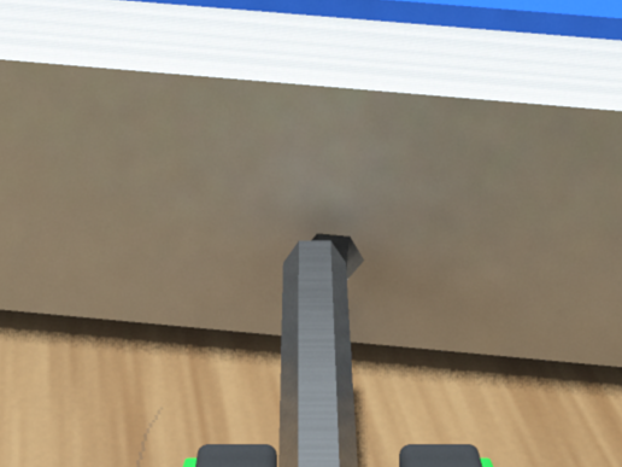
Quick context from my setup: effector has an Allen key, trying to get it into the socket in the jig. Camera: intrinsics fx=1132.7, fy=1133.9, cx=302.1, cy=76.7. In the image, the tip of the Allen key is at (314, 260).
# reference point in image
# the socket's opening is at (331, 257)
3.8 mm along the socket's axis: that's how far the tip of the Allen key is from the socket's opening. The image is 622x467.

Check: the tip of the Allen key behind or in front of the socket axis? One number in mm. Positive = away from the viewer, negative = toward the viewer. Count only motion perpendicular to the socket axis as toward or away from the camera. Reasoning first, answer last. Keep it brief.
Tip at (314, 260), socket at (331, 257)
Gap along the axis ≈ 3.8 mm
Pushed straight in, it lands at (316, 238)
Its miss has a component of 17.9 px toward the viewer
Scale that way ≈ 7.5 px/mm
Offset = 17.9 / 7.5 = 2.4 mm
So: -2.4
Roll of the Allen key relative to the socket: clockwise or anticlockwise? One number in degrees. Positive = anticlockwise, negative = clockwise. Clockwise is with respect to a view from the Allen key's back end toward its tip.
3
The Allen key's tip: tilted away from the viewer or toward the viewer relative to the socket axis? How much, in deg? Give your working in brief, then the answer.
If it were straight, the Allen key would be seen about 38° from end-on
It's seen about 37° from end-on
Its back end leans 38 - 37 = 1° toward the viewer, so its tip points away from the viewer
So: 1° away
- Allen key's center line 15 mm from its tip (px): (316, 361)
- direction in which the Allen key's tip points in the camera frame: [0.00, -0.47, 0.88]
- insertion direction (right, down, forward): [0.08, -0.48, 0.87]
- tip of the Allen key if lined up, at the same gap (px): (329, 280)
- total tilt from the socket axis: 5°
